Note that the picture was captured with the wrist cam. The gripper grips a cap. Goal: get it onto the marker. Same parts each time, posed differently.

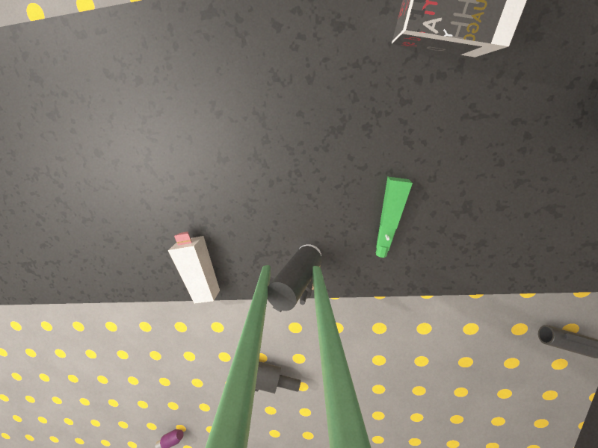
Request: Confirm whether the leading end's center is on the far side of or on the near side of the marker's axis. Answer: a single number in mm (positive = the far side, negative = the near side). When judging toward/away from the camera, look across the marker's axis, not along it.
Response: -32
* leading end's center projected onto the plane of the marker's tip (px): [309, 255]

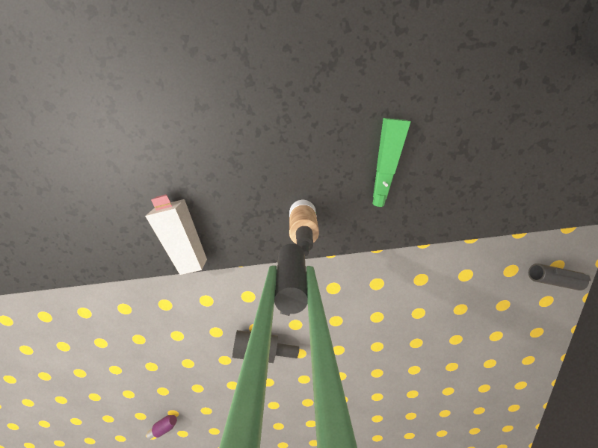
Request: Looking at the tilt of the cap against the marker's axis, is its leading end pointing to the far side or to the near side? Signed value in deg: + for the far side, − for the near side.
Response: 0
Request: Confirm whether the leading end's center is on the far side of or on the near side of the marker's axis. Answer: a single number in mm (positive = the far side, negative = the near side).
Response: 0
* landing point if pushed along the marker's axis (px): [291, 254]

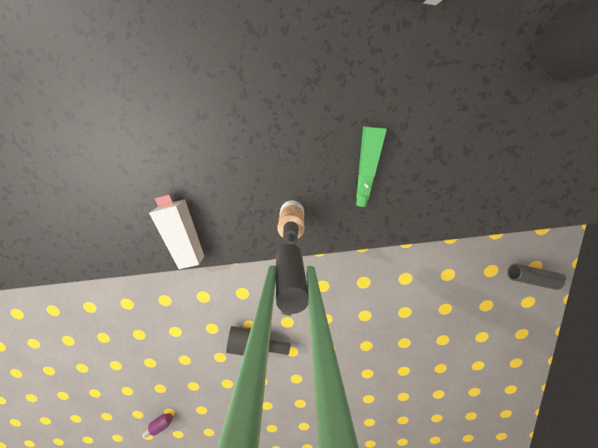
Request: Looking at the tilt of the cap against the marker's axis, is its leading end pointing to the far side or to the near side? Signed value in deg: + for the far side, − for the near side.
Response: -3
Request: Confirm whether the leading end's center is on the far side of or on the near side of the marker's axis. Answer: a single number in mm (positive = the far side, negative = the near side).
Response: -2
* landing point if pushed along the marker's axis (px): [289, 240]

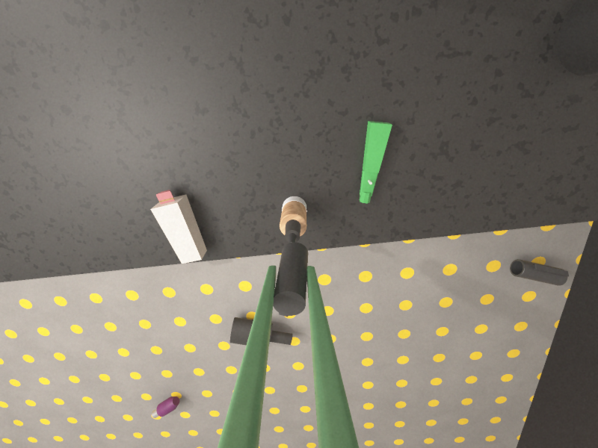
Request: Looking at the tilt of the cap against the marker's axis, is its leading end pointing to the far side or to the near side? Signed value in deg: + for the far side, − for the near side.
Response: -4
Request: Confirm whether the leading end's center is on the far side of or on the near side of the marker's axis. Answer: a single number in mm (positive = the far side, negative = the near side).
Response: -5
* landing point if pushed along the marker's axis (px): [295, 237]

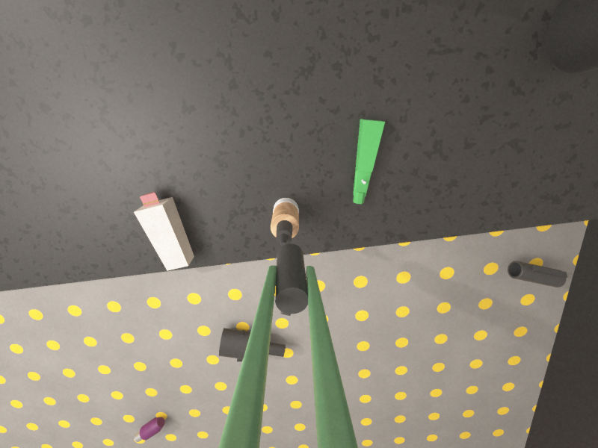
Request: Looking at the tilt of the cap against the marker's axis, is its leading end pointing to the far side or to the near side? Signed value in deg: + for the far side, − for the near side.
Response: -2
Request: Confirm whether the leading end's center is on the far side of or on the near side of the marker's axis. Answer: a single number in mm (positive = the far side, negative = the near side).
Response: 2
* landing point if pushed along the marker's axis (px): [290, 247]

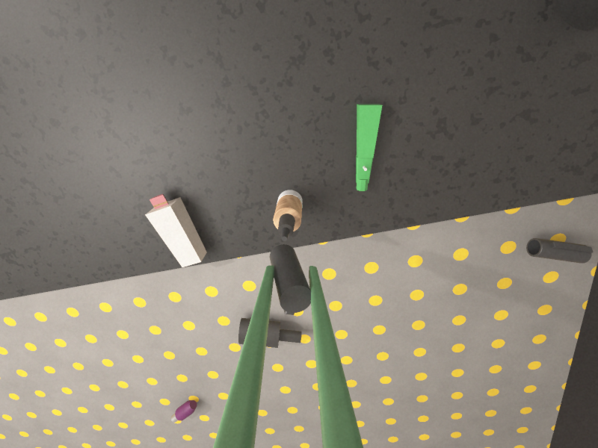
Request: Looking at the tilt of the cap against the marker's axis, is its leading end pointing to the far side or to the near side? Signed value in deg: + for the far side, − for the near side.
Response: 4
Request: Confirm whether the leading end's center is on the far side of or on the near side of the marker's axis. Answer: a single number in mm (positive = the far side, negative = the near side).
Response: 3
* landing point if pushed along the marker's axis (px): [284, 243]

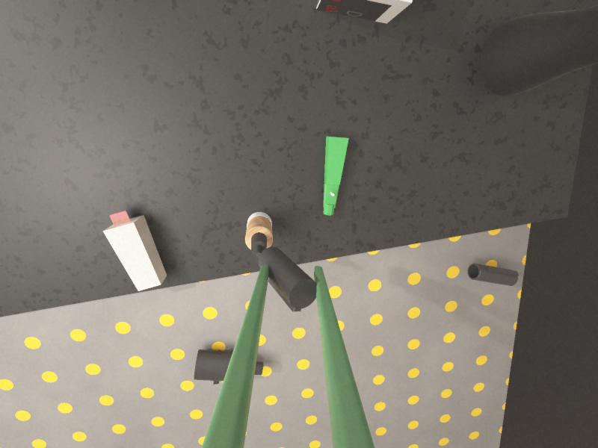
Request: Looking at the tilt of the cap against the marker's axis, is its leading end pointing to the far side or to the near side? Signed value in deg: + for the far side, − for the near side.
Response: -1
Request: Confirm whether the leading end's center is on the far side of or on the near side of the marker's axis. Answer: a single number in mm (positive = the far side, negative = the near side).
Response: -3
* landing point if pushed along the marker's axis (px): [269, 249]
